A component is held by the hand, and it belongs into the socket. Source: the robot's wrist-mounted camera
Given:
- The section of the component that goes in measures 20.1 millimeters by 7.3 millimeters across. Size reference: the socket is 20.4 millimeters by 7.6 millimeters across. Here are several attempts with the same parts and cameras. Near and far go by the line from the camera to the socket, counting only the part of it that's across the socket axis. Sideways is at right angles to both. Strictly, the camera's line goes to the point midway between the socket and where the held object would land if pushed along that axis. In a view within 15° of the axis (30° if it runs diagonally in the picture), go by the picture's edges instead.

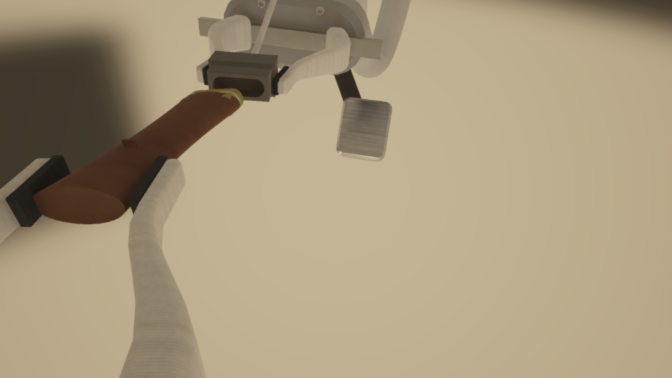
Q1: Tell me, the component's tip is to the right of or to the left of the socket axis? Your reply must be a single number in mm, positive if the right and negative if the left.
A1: -4.5
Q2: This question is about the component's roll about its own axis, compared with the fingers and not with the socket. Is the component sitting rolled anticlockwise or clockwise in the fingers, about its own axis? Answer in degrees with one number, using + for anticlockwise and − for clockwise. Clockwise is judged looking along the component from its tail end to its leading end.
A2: 7
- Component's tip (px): (217, 98)
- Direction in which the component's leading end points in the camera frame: [0.15, -0.51, 0.85]
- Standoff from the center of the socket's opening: 16.5 mm

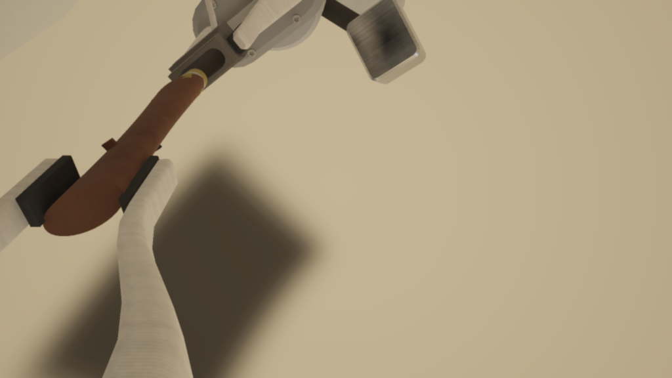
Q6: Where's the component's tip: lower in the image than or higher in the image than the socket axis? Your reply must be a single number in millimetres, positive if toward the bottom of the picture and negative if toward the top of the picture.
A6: 3.8
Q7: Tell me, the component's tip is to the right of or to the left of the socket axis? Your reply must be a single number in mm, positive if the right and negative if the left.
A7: -5.3
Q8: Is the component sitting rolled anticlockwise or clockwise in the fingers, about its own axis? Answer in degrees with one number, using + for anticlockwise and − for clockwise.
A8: 32
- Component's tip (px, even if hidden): (183, 87)
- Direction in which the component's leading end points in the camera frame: [-0.02, -0.57, 0.82]
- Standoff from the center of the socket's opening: 8.4 mm

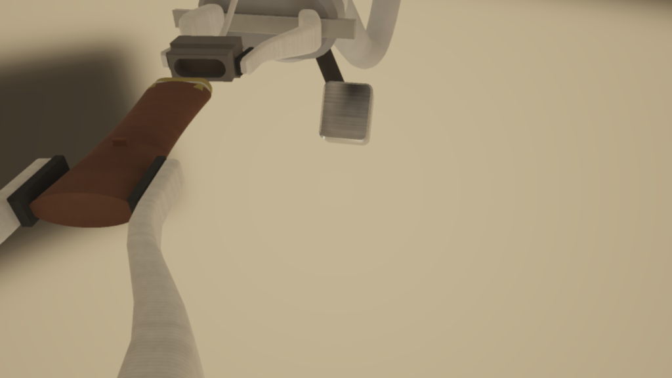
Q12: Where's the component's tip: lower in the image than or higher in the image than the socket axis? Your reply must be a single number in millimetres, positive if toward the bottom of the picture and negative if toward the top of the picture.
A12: 0.0
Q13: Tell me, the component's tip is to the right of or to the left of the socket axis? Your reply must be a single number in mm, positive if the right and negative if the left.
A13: 0.0
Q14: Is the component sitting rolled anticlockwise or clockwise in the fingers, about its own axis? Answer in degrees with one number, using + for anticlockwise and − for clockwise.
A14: 0
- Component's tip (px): (184, 87)
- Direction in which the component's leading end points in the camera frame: [-0.02, -0.57, 0.82]
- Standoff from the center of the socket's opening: 20.9 mm

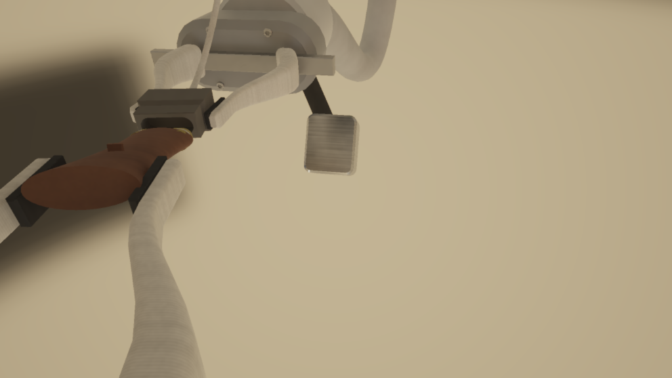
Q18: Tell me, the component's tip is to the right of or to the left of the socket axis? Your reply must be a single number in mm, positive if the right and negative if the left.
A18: 1.8
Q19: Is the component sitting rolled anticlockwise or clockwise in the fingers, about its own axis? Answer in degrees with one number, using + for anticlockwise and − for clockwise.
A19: 1
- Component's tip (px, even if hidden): (165, 137)
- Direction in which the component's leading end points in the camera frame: [-0.18, -0.26, 0.95]
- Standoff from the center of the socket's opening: 9.8 mm

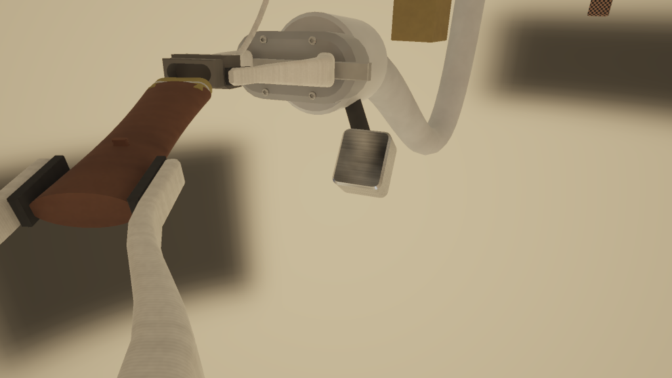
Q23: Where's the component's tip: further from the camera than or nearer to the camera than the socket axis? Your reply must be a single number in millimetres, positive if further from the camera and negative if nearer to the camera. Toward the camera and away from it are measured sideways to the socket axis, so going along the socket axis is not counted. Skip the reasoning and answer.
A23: -13.2
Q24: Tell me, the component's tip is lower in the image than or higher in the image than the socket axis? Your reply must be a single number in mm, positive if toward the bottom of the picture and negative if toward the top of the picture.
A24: 4.9
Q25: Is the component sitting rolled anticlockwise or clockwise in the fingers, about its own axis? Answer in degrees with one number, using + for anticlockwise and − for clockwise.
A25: 0
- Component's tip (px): (184, 87)
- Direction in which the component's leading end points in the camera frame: [-0.02, -0.57, 0.82]
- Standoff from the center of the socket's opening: 26.1 mm

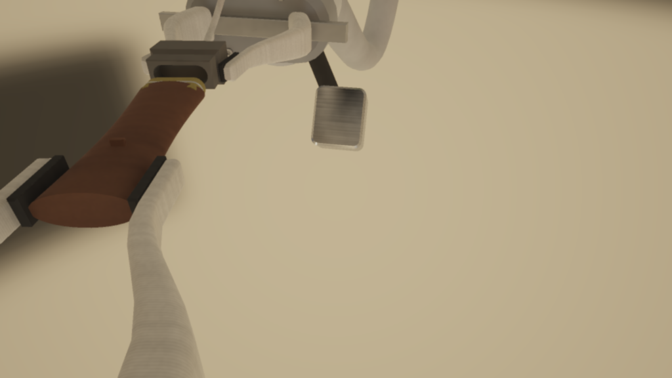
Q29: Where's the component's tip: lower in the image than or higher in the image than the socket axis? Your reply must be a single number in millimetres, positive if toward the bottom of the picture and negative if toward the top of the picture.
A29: 0.0
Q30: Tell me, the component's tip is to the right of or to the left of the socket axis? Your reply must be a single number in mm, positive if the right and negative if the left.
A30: 2.6
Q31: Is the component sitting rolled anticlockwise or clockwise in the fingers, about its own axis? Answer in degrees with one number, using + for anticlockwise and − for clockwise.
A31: 0
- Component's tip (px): (177, 87)
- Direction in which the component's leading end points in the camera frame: [-0.06, -0.57, 0.82]
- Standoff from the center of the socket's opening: 12.6 mm

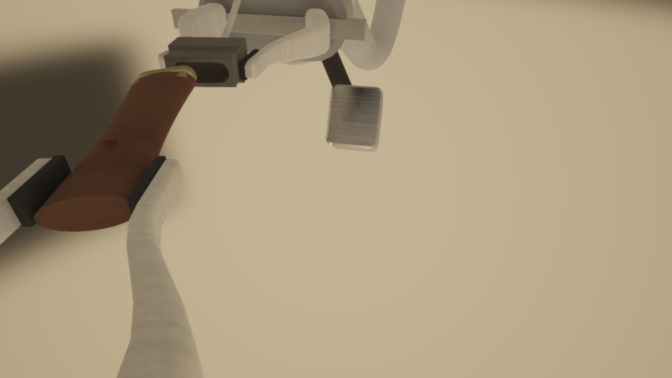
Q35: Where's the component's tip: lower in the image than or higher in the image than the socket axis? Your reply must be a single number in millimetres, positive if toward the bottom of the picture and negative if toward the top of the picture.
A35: -0.7
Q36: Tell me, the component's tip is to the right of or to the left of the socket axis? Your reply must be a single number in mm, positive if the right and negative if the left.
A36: -9.3
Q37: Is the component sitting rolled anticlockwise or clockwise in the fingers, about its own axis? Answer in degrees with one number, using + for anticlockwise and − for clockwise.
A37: 8
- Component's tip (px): (168, 77)
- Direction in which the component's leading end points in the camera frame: [-0.09, -0.62, 0.78]
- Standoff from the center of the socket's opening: 7.0 mm

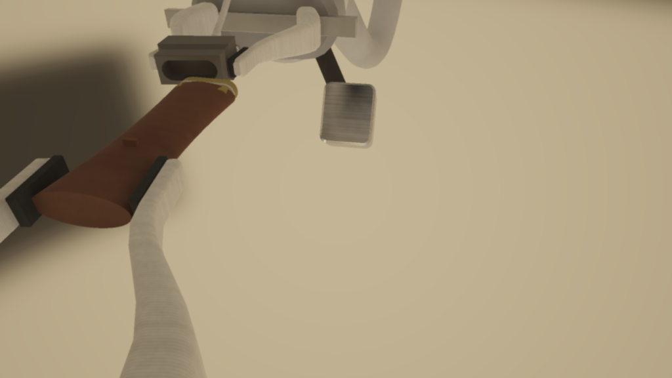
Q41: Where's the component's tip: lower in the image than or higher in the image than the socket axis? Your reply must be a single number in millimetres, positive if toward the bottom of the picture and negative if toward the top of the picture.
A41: 3.0
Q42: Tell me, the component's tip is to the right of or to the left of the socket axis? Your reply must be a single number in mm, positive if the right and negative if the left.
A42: 9.8
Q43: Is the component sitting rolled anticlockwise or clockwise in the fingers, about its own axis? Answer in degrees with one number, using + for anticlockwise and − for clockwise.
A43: -1
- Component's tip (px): (211, 87)
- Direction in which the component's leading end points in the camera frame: [0.12, -0.57, 0.81]
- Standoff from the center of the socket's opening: 10.0 mm
